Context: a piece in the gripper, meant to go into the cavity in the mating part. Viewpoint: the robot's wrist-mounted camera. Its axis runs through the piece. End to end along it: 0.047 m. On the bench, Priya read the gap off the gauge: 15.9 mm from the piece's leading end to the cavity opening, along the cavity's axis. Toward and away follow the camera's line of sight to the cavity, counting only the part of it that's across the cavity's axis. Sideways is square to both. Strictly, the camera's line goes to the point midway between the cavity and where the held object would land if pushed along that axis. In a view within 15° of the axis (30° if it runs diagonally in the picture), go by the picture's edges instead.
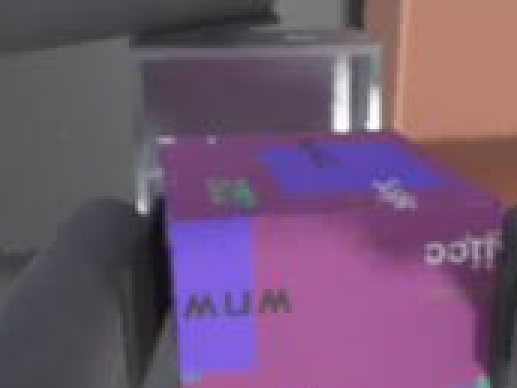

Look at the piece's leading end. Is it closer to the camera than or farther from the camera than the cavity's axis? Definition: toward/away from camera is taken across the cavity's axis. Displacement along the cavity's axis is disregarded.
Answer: farther
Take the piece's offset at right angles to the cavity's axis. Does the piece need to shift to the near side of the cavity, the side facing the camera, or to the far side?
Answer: near
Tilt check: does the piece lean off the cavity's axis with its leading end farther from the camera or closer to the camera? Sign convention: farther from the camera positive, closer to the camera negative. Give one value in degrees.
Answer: +2
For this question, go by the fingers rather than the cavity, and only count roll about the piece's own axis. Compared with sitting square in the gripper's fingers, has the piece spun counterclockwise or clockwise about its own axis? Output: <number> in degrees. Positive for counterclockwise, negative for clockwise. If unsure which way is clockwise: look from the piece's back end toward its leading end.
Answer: +1
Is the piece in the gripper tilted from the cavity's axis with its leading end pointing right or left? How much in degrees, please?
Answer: 3° left
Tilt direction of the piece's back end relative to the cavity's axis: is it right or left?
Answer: right
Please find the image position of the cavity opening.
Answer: (258, 138)
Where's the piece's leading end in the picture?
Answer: (279, 211)
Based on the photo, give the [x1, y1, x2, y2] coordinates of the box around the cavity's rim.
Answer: [138, 54, 371, 218]
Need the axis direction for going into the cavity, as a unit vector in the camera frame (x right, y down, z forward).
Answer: [-0.15, -0.37, 0.92]
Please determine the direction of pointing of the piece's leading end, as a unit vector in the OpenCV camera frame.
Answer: [-0.18, -0.33, 0.93]
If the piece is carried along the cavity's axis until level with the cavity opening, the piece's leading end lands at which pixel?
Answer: (268, 184)
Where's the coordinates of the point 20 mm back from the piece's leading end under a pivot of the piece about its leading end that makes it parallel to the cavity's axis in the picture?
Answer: (296, 254)
